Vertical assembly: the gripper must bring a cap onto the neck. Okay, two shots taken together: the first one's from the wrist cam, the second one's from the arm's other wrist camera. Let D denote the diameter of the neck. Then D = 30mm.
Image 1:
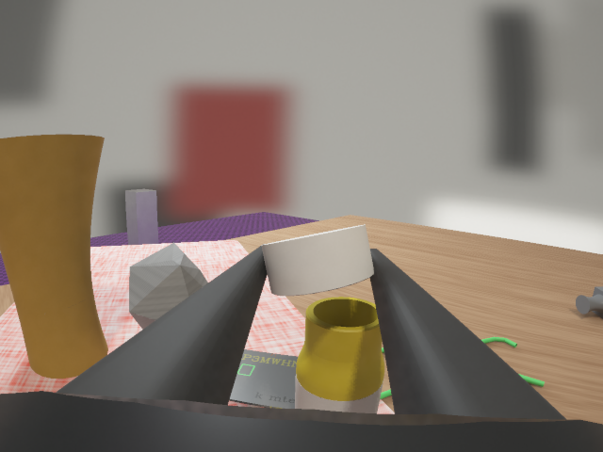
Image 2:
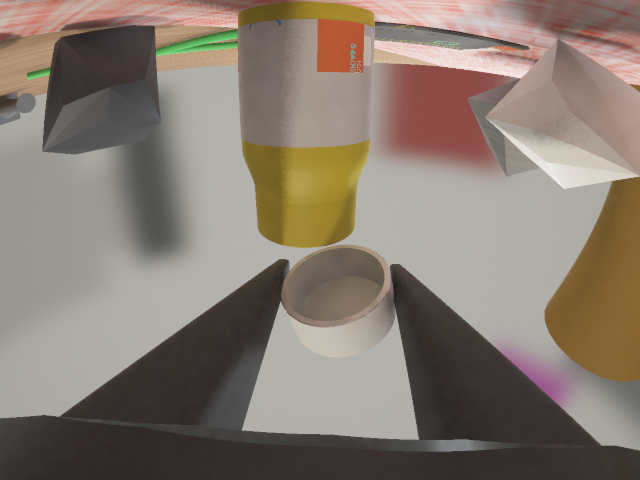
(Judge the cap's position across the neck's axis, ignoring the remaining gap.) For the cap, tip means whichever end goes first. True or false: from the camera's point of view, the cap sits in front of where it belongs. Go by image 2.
True
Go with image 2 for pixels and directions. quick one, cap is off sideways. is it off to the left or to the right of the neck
to the right
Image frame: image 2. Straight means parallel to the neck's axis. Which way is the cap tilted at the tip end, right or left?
Left
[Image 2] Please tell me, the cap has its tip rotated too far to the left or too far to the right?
Too far to the left.
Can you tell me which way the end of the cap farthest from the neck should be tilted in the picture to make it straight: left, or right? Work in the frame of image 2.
Left
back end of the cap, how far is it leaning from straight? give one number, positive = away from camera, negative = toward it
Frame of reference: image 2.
+10°
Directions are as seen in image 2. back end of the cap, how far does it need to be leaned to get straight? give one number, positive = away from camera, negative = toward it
-10°
